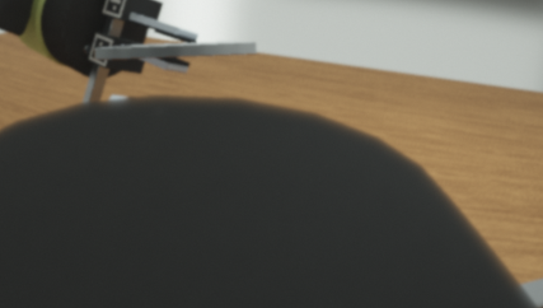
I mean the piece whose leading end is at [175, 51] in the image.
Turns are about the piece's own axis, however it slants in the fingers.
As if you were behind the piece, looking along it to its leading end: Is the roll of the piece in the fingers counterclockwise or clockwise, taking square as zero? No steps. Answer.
Clockwise

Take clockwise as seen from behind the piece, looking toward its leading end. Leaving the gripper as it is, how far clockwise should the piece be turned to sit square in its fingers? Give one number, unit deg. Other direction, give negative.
-20
